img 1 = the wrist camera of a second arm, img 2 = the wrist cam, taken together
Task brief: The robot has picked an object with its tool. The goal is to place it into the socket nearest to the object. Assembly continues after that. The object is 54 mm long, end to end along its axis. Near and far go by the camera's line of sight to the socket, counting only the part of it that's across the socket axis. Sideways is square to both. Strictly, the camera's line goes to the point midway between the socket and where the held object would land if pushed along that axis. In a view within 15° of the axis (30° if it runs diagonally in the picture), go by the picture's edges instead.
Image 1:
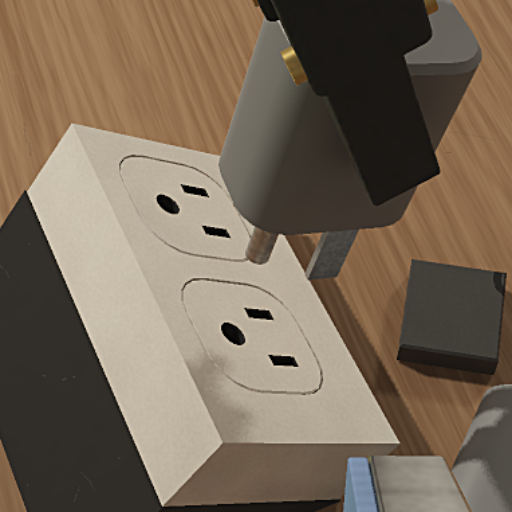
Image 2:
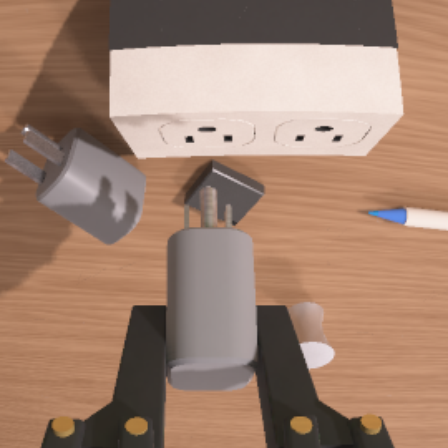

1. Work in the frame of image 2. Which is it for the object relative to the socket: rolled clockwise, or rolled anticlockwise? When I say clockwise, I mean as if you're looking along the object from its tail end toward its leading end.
clockwise
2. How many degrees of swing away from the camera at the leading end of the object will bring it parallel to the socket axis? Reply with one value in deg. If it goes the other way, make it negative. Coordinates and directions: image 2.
-21
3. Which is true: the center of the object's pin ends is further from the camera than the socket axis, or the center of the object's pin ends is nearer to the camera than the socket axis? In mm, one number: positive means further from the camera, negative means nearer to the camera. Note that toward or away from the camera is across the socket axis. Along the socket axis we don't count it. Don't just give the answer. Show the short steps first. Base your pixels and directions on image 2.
Image 2: leading end at [207, 200], socket at [207, 134]
Image 1: leading end at [284, 254], socket at [253, 335]
Let g be the gap along the axis, d the offset away from image 2's camera, and s the offset to the right in image 2
s ≈ -0.5 mm
In image 2 it looks 19.7 mm out along the axis: 0.96 g + 0.28 d = 19.7
In image 1 it looks -6.0 mm across the axis (right is positive): 0.61 d - 0.79 s = -6.0
Solving: g = 23.6 mm, d = -10.5 mm
Answer: -10.5
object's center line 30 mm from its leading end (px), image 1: [332, 135]
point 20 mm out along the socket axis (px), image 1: [310, 272]
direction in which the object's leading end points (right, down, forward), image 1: [-0.23, 0.59, 0.77]
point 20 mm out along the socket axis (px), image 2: [209, 195]
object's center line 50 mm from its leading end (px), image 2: [210, 364]
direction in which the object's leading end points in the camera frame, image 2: [0.00, -0.94, 0.34]
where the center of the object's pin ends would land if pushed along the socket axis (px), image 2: [206, 125]
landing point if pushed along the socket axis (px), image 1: [216, 332]
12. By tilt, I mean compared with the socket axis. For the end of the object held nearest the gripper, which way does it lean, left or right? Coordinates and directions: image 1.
left
